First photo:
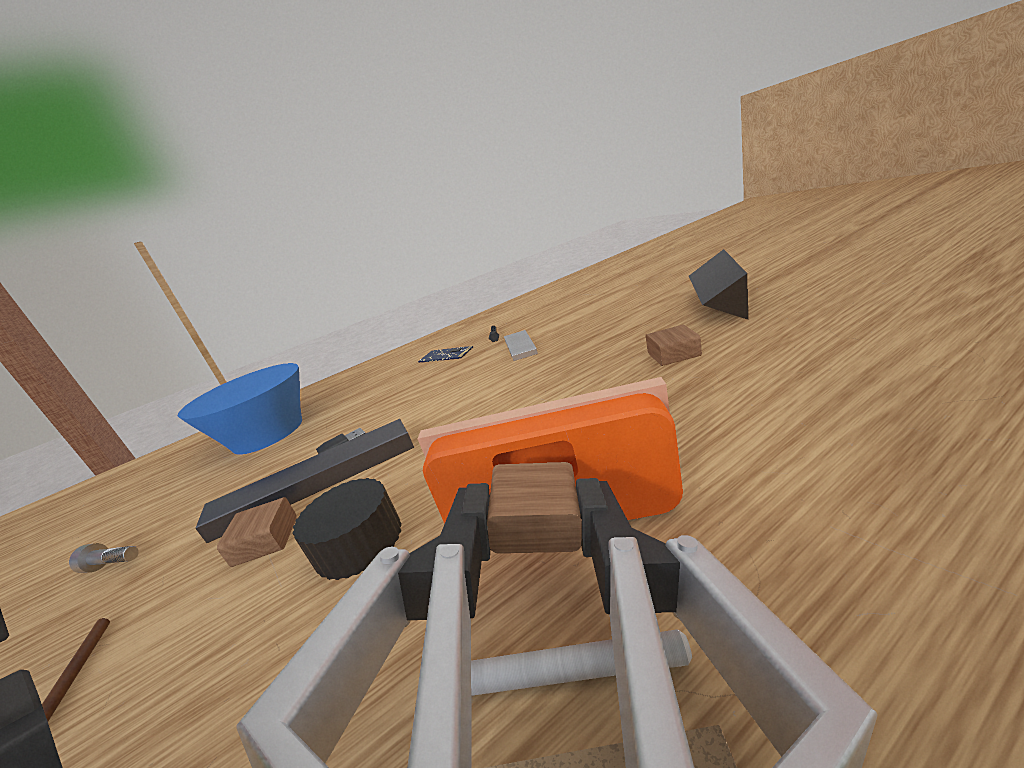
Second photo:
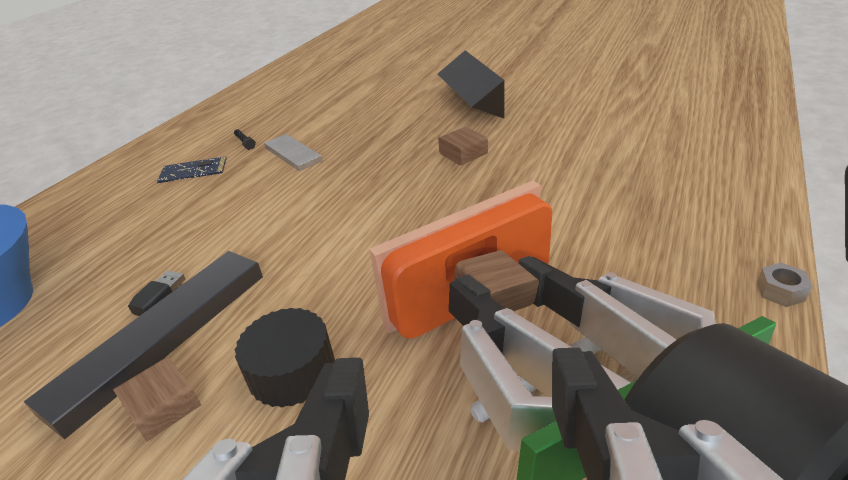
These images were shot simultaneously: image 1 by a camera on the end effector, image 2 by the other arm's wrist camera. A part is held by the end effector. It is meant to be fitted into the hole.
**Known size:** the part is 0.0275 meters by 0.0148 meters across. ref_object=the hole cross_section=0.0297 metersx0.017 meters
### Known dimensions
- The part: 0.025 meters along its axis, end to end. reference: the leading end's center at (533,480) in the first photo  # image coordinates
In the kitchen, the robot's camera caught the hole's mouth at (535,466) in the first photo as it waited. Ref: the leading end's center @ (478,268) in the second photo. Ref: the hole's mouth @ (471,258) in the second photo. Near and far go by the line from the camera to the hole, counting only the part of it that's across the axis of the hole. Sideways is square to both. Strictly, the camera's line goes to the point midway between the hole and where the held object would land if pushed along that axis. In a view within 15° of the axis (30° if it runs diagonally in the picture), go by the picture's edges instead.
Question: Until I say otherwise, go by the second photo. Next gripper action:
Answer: Turn the part 11 degrees counterclockwise, as seen from its tail end. Shift the part 1 mm up in the image. Then guide it straight in.
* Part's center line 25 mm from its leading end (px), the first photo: (534,533)
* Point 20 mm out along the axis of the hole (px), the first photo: (536,503)
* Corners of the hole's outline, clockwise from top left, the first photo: (489,455), (571,438), (580,476), (502,492)
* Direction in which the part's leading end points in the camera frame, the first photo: [0.04, -0.44, 0.90]
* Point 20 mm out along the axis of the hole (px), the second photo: (497,281)
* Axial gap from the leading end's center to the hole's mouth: 7 mm
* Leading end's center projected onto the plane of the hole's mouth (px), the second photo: (469,260)
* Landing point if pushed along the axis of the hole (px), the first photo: (532,468)

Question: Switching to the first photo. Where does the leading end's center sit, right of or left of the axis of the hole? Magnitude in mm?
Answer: Left, 1 mm

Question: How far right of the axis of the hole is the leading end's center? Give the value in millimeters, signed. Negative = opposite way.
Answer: -1

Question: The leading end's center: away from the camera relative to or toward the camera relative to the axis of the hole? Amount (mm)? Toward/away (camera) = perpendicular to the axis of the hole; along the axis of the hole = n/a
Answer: Away, 1 mm

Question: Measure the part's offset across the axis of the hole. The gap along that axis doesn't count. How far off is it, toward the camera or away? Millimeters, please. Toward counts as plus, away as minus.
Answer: -1 mm
